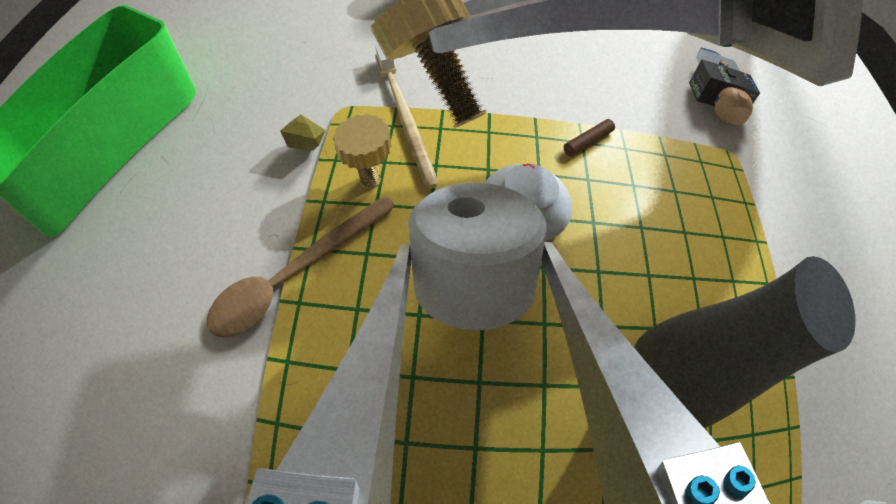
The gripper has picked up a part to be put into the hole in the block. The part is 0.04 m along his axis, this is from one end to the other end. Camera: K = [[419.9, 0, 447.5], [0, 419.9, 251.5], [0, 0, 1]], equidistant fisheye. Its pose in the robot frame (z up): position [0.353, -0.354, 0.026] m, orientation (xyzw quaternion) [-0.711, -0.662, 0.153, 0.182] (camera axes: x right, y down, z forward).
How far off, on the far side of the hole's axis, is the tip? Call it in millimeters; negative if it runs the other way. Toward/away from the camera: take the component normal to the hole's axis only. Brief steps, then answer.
Tip at (470, 120), hole at (466, 207)
Gap along the axis ≈ 31.4 mm
Pushed straight in, it lands at (468, 205)
Its miss has a component of 2.0 px to the far side
Scale that way ≈ 1.58 px/mm
Offset = 2.0 / 1.58 = 1.3 mm
So: 1.3

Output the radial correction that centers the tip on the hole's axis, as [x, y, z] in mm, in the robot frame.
[1.0, -1.0, 0.4]

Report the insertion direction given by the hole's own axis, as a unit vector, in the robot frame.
[0.39, 0.00, -0.92]

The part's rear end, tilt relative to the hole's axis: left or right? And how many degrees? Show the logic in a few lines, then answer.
Tip at (470, 120)
30 mm back along its center line: (427, 34)
If it were straight, that would be at (471, 24)
The difference has a component of 46.3 px left
At about 3.43 px/mm, that's 46.3 / 3.43 = 13.5 mm
Its rear end leans asin(13.5 / 30) = 27° that way, so its tip points right
So: left, 27°

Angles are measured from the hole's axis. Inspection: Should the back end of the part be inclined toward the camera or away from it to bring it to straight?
The back end should be inclined 18° toward the camera.

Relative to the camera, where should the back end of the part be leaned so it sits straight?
Toward the camera

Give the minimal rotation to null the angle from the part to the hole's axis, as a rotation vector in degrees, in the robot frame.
[-23, 20, -10]
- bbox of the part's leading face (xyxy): [453, 112, 487, 128]
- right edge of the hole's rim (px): (485, 207)
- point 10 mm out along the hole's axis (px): (466, 181)
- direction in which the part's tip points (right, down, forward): [0.44, 0.85, 0.30]
